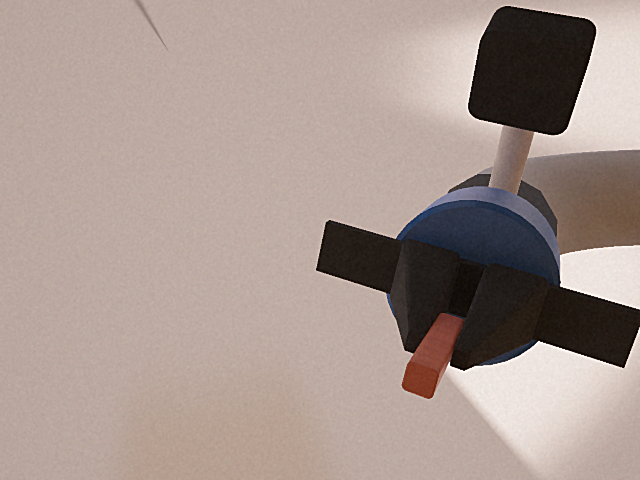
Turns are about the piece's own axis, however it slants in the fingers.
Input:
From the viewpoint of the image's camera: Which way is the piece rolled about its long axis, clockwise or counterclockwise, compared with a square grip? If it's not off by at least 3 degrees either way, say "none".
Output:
none
